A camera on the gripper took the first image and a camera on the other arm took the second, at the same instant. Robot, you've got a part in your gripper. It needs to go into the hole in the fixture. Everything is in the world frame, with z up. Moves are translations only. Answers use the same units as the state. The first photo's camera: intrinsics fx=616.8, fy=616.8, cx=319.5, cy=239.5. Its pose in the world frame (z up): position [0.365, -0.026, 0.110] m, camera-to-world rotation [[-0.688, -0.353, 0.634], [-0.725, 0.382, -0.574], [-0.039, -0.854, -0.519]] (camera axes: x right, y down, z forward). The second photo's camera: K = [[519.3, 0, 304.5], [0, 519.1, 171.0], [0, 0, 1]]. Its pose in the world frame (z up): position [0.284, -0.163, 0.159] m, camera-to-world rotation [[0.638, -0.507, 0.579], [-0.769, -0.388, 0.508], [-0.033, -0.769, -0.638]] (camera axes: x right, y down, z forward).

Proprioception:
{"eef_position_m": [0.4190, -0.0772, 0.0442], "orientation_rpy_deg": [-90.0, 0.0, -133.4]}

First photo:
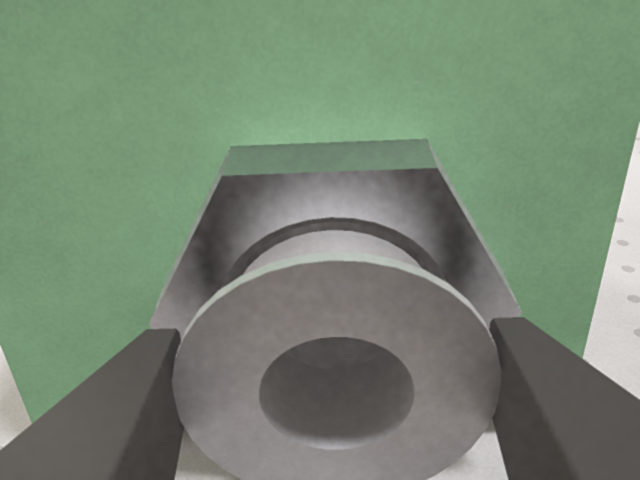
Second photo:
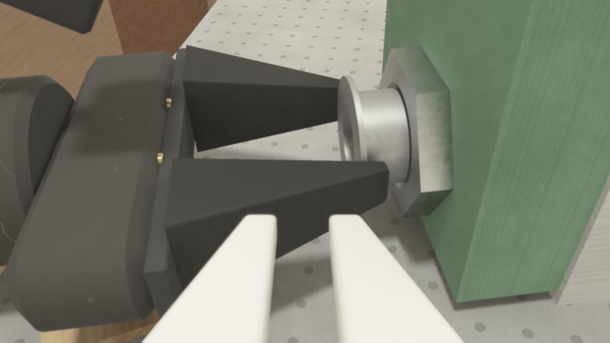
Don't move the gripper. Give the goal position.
[0.4190, -0.0772, 0.0442]
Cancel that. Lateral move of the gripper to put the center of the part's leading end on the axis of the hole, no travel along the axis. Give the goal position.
[0.4189, -0.0773, 0.0441]
